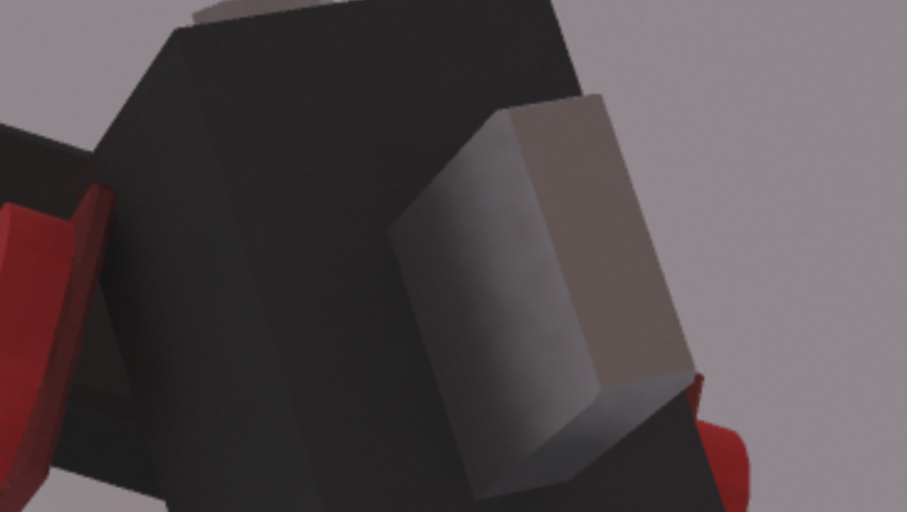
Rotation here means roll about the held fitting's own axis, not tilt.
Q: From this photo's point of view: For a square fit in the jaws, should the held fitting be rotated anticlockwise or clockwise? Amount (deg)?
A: clockwise, 30°

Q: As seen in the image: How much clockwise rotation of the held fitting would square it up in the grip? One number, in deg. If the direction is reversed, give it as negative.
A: 30

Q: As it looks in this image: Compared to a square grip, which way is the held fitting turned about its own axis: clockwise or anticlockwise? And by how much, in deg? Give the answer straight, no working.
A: anticlockwise, 30°

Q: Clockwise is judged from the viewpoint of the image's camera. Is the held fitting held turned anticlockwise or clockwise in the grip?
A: anticlockwise
